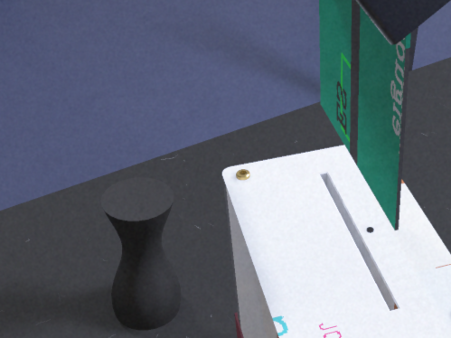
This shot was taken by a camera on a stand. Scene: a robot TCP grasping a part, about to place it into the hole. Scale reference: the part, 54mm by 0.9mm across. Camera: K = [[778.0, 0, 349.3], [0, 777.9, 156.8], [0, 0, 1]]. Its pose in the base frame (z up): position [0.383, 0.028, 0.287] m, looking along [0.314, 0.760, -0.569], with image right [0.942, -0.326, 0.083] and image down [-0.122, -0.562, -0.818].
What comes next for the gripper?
It's lined up and straight, so slide it straight in.

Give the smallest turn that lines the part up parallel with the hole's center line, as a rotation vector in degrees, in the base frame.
[0, 0, 0]

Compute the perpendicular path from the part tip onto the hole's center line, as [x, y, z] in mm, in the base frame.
[0.3, 0.0, 0.0]

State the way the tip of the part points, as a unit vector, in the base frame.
[0.08, 0.00, -1.00]
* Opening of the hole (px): (355, 233)
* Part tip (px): (355, 160)
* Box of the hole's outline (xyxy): [320, 172, 397, 309]
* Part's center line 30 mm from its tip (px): (357, 51)
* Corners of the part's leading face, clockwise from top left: (322, 107), (325, 106), (396, 226), (392, 227)
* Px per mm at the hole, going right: 3.8
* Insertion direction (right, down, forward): [-0.01, 0.81, 0.59]
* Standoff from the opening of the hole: 23.8 mm
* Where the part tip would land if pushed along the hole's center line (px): (353, 234)
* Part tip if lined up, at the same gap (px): (356, 160)
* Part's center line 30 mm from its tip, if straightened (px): (357, 51)
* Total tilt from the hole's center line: 0 degrees
